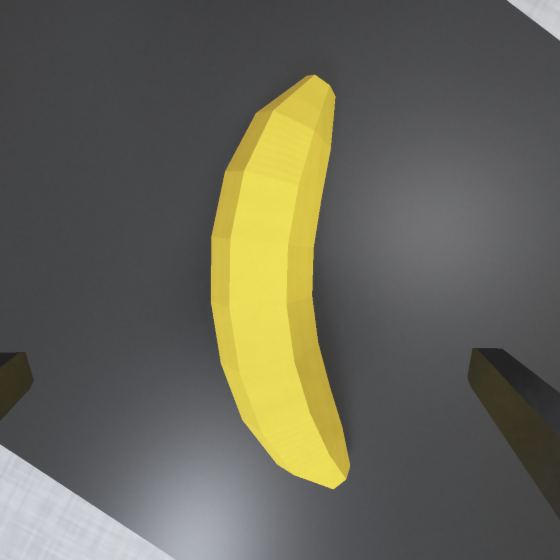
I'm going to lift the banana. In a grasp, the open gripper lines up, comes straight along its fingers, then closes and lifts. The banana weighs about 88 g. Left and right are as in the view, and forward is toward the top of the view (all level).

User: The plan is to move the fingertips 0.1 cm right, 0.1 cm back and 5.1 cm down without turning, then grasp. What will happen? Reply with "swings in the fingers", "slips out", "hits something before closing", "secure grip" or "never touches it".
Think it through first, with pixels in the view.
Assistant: Open fingertips: [125, 324] and [404, 321]
Their height above the table: 1.3 cm
Way in: clear.
The fingers overlap it by 2.0 cm from their tips.
Width at the pads: 3.6 cm
Once gripped, the pads press on it about 5° from head-on.
Weight: about 88 g
Center of mass: [277, 297]
The pads can hold that.
Answer: secure grip

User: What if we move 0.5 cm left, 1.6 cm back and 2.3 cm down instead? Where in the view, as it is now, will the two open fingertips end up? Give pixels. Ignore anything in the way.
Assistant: [68, 394] and [411, 392]

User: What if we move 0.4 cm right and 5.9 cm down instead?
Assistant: [144, 316] and [409, 313]

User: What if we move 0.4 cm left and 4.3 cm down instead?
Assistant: [101, 326] and [397, 322]

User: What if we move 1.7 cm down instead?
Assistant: [70, 347] and [440, 344]
